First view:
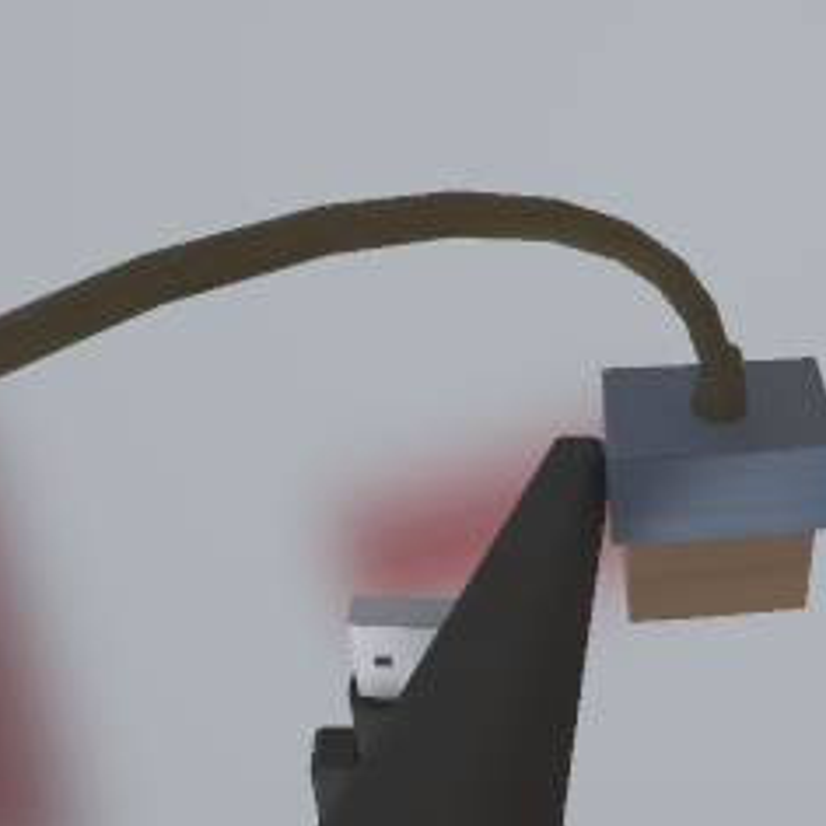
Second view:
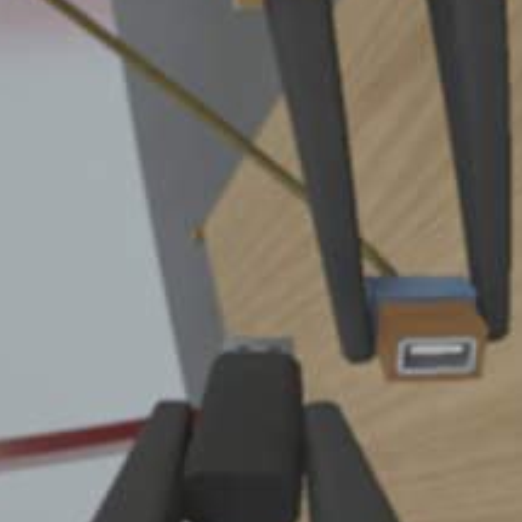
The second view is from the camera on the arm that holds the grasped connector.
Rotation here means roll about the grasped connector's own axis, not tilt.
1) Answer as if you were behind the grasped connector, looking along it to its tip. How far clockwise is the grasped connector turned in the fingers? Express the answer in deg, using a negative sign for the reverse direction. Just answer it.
0

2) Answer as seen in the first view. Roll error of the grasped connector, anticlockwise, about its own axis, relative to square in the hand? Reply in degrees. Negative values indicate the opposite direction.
0
